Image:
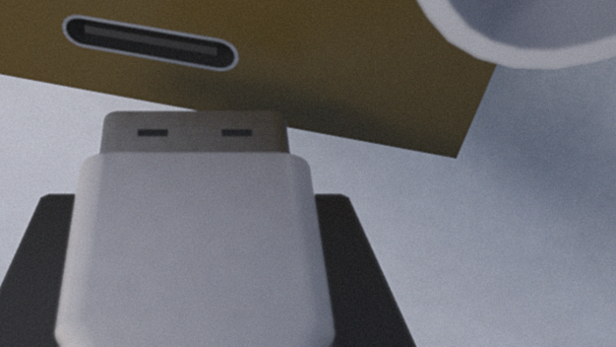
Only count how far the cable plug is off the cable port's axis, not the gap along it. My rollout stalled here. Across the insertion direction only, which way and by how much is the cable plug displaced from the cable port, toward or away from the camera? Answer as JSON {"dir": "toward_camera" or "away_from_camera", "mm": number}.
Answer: {"dir": "away_from_camera", "mm": 1.3}
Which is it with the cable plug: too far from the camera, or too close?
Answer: Too far from the camera, 1.3 mm.
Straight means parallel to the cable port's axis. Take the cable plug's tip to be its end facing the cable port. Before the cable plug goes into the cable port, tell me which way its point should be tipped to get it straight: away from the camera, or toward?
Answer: Toward
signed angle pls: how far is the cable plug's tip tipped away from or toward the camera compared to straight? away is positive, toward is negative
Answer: +4°
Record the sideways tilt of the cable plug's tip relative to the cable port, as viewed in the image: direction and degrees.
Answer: Left, 12°
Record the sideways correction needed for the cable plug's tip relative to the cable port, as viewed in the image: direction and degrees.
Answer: Right, 12°
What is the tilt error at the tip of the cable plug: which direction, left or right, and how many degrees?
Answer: Left, 12°
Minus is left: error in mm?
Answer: 13.1 mm
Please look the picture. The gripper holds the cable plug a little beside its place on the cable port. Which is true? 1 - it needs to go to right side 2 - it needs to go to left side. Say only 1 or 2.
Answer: 2
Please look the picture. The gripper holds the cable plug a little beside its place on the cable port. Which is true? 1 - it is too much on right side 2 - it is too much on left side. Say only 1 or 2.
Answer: 1
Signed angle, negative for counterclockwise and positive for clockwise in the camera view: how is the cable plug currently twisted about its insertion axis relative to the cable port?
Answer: -2°
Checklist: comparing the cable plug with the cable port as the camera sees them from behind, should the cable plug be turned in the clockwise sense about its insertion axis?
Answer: Yes
